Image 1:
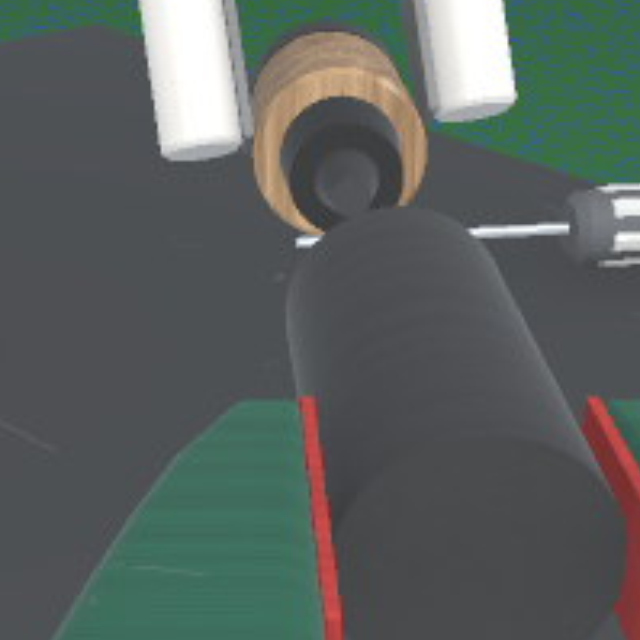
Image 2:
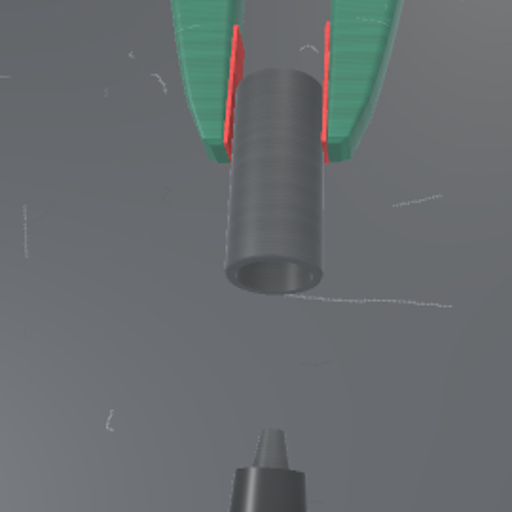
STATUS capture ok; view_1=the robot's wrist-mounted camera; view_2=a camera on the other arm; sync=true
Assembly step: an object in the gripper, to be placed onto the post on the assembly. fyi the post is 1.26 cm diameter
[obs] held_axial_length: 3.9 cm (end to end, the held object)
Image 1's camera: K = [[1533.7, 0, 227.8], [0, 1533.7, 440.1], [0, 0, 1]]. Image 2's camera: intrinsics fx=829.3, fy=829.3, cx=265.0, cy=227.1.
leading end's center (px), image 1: (393, 308)
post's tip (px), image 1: (351, 198)
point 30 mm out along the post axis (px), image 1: (379, 304)
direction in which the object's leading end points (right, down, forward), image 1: [-0.03, -0.46, 0.89]
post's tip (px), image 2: (272, 431)
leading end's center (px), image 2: (273, 276)
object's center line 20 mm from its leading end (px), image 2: (277, 177)
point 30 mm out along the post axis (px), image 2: (282, 256)
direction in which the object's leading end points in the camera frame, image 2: [-0.03, 0.89, -0.45]
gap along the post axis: 26.7 mm
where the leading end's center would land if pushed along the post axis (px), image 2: (264, 432)
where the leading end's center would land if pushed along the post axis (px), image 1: (366, 213)
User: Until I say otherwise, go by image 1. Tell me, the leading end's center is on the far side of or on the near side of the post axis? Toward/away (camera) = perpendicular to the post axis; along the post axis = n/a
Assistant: far side
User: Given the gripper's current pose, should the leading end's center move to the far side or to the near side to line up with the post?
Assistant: near side
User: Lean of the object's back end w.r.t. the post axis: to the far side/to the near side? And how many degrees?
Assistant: far side, 3 deg
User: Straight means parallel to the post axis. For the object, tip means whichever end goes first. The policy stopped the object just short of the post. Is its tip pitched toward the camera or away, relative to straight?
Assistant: Its tip is pitched toward the camera.
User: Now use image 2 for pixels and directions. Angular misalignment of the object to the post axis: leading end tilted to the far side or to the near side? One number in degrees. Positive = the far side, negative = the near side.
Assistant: -3
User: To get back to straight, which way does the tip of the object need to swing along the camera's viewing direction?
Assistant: Away from the camera
